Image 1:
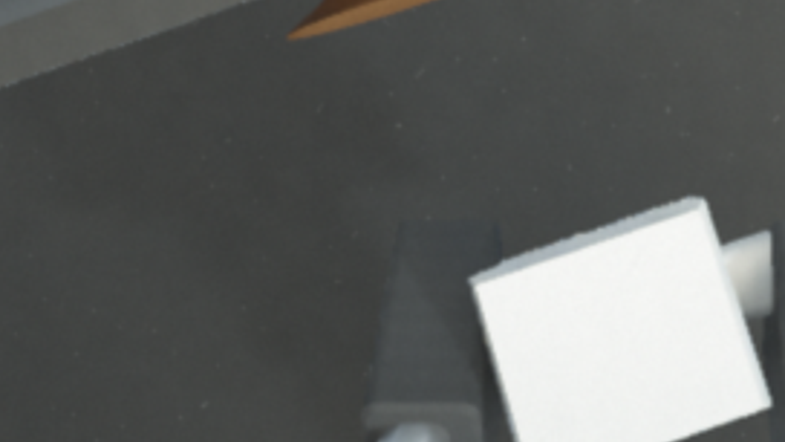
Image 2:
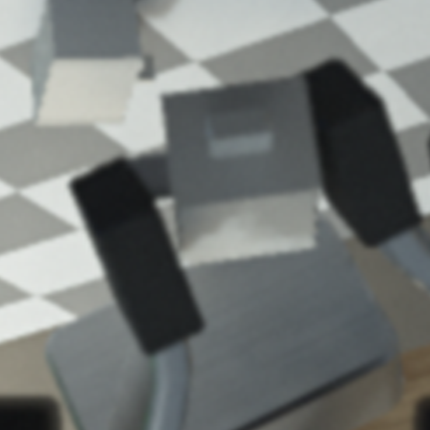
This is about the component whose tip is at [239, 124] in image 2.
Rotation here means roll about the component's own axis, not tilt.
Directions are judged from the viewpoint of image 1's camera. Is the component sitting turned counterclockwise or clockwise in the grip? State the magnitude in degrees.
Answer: Counterclockwise, 18°
